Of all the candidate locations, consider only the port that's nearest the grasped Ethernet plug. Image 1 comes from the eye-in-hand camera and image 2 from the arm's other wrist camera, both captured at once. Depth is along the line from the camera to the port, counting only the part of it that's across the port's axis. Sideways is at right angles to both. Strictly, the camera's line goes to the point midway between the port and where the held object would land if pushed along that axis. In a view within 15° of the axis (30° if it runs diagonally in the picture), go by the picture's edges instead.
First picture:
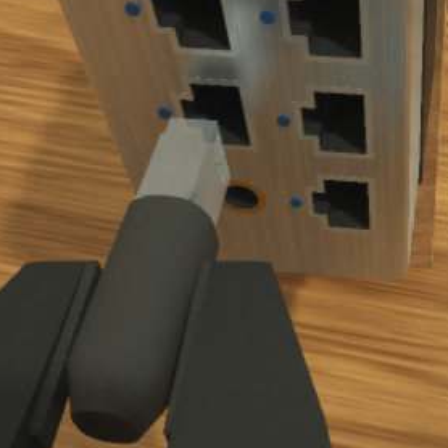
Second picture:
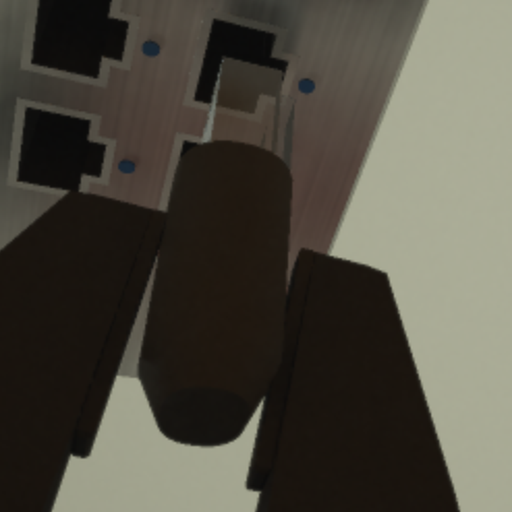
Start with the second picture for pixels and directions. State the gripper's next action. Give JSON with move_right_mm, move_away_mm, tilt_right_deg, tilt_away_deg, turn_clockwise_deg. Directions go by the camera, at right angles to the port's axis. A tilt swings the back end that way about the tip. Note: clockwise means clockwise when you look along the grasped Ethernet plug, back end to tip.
{"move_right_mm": -1.4, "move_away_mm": 0.0, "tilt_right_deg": 0, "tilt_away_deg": 0, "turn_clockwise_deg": 0}
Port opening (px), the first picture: [221, 115]
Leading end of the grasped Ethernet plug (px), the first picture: [202, 146]
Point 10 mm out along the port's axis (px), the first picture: [205, 164]
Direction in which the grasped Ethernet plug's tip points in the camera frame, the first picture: [0.10, -0.79, 0.61]
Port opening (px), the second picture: [234, 67]
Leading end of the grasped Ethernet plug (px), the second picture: [242, 102]
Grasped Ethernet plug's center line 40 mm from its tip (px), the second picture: [208, 376]
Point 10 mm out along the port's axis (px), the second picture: [227, 119]
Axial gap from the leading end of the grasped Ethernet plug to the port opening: 6.5 mm
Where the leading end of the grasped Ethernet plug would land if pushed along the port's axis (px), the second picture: [246, 69]
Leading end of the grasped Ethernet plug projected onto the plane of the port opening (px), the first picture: [212, 116]
